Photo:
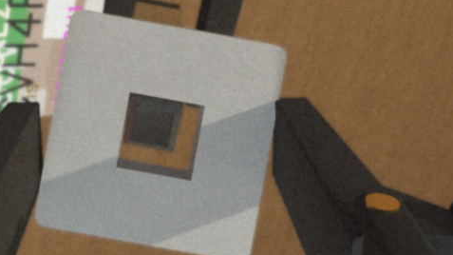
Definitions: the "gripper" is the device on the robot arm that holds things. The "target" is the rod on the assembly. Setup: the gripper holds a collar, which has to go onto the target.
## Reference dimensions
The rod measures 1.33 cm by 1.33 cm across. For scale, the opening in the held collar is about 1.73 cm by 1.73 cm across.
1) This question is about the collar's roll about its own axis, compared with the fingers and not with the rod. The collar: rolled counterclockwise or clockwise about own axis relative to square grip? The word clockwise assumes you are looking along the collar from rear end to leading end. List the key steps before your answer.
Across its leading end, its midline runs from [56, 110] to [260, 146]
Square in the fingers, that would run from [55, 130] to [262, 126]
So it's rolled about 12° clockwise
So: Clockwise

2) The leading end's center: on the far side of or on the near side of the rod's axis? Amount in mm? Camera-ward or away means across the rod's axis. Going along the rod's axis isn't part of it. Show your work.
Leading end at [158, 128], rod at [153, 127]
Gap along the axis ≈ 5.0 mm
Pushed straight on, it lands at [158, 120]
Its miss has a component of 7.1 px to the near side
Scale that way ≈ 3.77 px/mm
Offset = 7.1 / 3.77 = 1.9 mm
So: Near side, 1.9 mm

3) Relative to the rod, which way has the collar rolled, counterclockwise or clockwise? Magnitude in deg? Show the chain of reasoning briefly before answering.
Across its leading end, its midline runs from [56, 110] to [260, 146]
Matched to the rod, that would run from [56, 109] to [260, 147]
So it's rolled about 0°
So: 0°

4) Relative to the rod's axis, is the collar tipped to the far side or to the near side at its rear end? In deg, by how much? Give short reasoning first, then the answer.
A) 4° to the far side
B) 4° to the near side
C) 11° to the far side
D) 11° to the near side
If it were straight, the collar would be seen about 24° from end-on
It's seen about 13° from end-on
Its rear end leans 24 - 13 = 11° to the near side, so its leading end points to the far side
So: D

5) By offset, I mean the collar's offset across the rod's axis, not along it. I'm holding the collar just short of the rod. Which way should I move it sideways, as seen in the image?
Left.

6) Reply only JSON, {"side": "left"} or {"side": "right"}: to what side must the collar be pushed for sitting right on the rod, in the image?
{"side": "left"}

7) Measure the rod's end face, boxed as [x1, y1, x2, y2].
[131, 106, 175, 147]

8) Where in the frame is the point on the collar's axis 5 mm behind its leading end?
[159, 133]

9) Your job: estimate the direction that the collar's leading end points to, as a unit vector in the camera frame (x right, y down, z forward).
[0.00, -0.02, 1.00]

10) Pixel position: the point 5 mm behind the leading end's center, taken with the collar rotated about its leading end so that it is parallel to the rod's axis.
[159, 137]

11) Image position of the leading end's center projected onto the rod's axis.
[153, 135]
